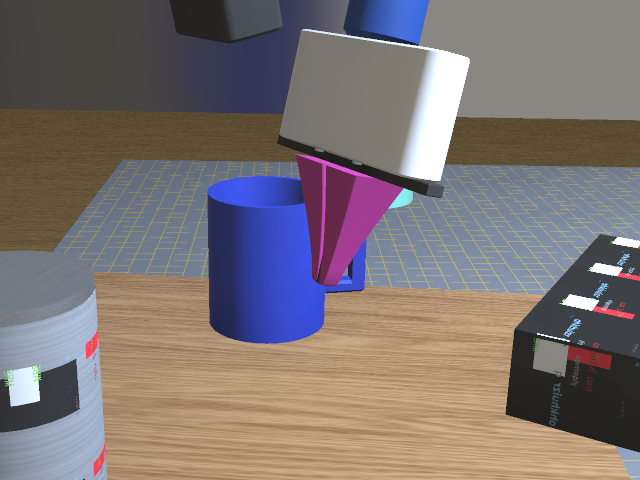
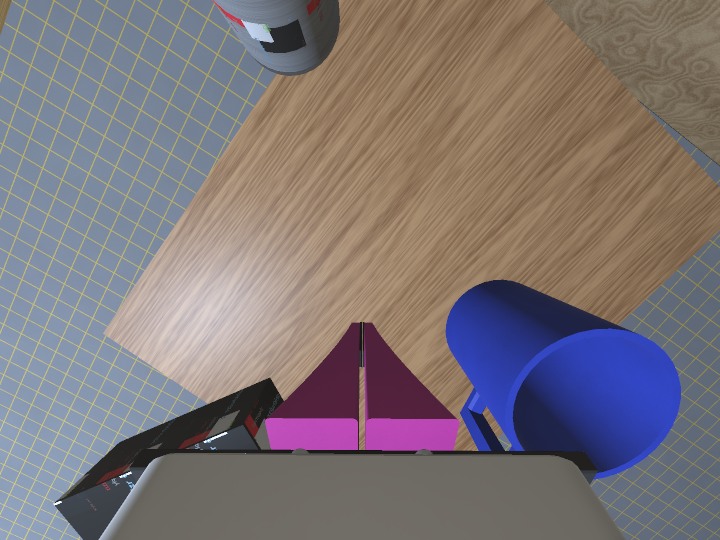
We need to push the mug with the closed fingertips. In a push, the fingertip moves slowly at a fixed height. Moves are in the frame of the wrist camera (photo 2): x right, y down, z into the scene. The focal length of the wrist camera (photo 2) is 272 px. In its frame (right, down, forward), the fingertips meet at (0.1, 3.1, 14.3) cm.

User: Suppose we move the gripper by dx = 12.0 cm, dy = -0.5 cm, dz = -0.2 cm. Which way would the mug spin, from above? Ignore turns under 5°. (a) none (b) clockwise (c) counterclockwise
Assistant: b

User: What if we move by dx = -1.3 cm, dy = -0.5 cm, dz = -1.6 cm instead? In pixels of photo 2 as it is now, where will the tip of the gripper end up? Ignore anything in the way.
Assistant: (334, 326)

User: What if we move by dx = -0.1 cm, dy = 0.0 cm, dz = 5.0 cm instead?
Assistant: (360, 313)
